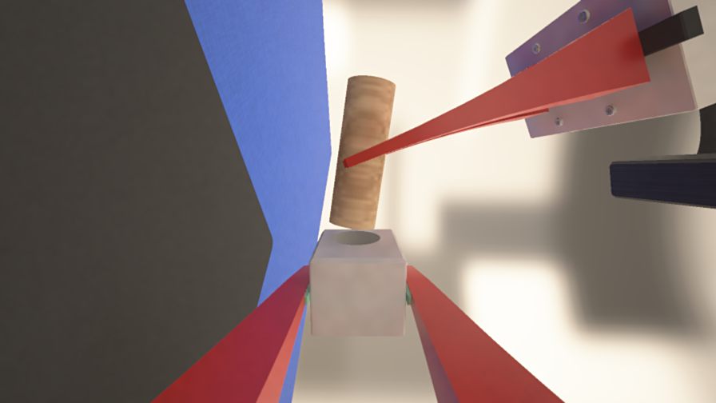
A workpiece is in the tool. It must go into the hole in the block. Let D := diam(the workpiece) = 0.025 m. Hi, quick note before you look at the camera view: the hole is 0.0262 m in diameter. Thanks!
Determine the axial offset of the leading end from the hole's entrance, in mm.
8.0 mm
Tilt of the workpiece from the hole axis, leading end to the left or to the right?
left
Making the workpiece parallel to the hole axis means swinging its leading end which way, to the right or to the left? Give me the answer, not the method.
right
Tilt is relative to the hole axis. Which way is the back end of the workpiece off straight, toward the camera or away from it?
Away from the camera, by 3°.
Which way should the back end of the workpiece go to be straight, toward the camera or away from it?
Toward the camera, by 3°.
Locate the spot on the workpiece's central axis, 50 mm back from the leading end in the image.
(365, 130)
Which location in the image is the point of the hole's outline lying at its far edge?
(356, 230)
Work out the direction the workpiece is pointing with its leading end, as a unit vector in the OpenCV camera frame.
[-0.14, 0.98, 0.10]
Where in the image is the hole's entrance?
(356, 237)
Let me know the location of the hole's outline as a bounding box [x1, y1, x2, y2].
[332, 230, 380, 245]
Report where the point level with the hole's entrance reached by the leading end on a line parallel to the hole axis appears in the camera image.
(352, 238)
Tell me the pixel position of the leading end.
(352, 224)
